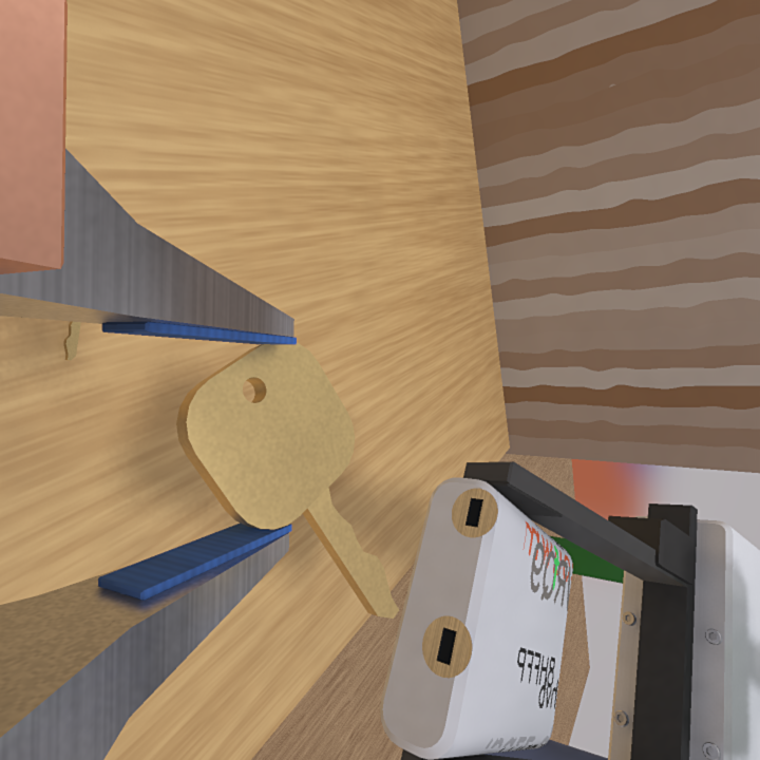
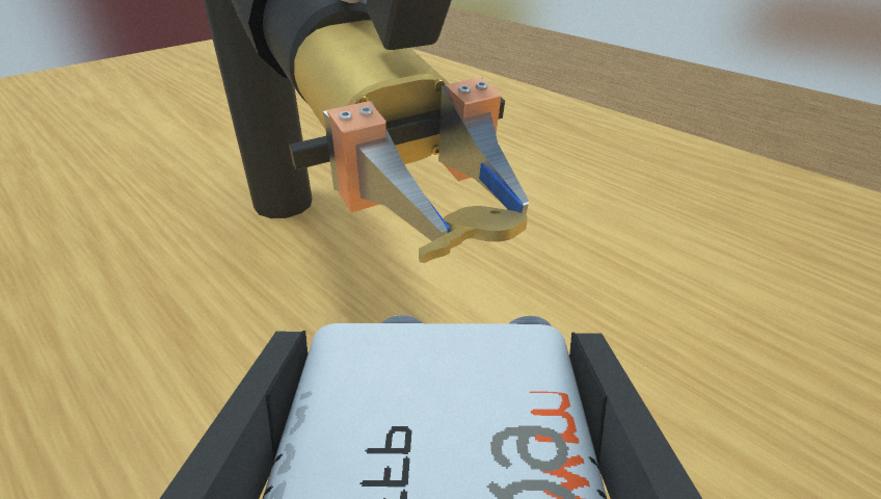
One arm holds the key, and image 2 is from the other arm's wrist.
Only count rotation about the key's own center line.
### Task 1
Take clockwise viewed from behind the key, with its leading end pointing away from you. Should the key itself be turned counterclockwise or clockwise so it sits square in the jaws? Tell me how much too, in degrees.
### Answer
18° clockwise
